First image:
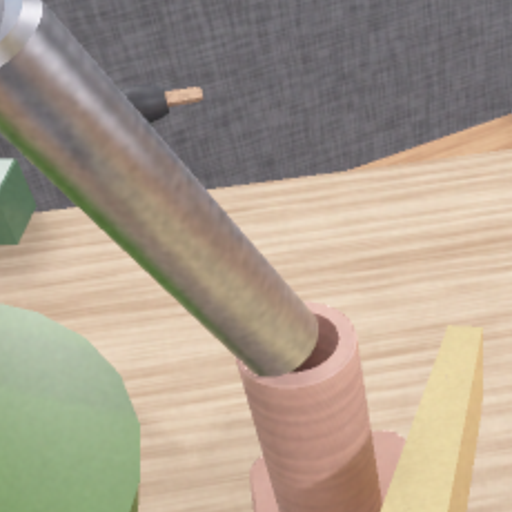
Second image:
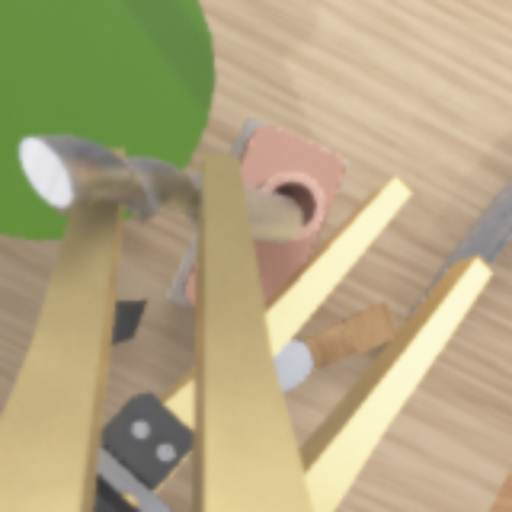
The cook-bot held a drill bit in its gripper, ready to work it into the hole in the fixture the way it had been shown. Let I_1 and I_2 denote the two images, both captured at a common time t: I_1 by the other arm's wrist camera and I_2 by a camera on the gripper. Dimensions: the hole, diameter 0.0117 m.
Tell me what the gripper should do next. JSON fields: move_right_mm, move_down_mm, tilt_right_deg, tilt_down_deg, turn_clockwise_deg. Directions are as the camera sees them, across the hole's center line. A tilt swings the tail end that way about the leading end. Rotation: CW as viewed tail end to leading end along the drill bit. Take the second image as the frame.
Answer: {"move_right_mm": 3.0, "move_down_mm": -3.4, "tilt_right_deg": 22, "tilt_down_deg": 2, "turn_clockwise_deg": 0}
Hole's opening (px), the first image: (295, 341)
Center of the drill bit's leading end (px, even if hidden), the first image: (284, 344)
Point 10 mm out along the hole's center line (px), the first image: (283, 285)
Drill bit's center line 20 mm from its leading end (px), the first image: (197, 253)
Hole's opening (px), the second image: (292, 205)
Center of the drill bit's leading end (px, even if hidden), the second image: (281, 219)
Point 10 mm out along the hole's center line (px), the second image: (297, 204)
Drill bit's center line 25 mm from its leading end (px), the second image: (251, 213)
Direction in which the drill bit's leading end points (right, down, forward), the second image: [0.42, 0.03, 0.91]
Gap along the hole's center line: 3.9 mm
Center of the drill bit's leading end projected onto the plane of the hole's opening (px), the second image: (280, 219)
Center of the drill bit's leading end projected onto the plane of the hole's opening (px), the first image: (289, 365)
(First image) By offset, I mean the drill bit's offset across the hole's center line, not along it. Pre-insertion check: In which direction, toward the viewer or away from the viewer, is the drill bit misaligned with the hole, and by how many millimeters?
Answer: Toward the viewer, 4.3 mm
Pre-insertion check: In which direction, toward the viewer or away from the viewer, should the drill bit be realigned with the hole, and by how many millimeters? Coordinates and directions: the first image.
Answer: Away from the viewer, 4.3 mm
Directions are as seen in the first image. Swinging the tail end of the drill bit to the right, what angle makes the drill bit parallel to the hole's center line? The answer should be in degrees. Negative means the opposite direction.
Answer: 20.9
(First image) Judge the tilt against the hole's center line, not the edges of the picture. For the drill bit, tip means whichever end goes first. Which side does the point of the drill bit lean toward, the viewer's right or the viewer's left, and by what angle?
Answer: The viewer's right, 20.9°
